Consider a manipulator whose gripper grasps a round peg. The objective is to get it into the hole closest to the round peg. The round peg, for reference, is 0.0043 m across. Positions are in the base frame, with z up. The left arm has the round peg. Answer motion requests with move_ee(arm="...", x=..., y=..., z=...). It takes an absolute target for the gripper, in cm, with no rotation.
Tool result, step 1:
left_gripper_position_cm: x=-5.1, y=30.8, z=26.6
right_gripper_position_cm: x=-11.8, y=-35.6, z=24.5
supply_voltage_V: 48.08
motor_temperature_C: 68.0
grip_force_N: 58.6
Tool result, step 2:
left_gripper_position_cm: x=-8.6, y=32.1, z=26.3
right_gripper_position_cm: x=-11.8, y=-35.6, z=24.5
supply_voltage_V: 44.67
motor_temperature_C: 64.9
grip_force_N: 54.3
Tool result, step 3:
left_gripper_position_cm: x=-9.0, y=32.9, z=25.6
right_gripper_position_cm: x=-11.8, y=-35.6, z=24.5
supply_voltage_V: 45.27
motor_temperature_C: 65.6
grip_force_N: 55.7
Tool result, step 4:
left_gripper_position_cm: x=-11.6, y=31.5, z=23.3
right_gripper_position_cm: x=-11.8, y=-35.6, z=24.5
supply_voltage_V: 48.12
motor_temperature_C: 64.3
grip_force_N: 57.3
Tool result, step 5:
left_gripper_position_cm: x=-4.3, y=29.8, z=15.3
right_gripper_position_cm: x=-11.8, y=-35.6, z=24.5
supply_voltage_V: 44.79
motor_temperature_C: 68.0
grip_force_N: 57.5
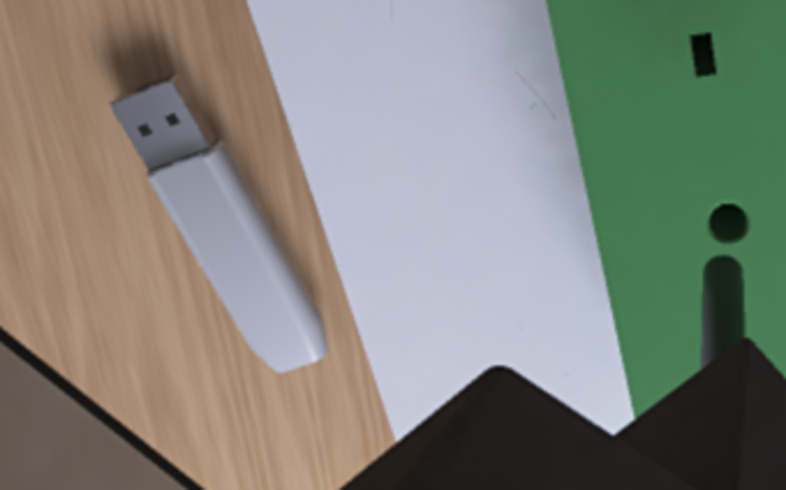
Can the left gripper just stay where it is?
move_ee(arm="left", x=-4.3, y=29.8, z=15.3)
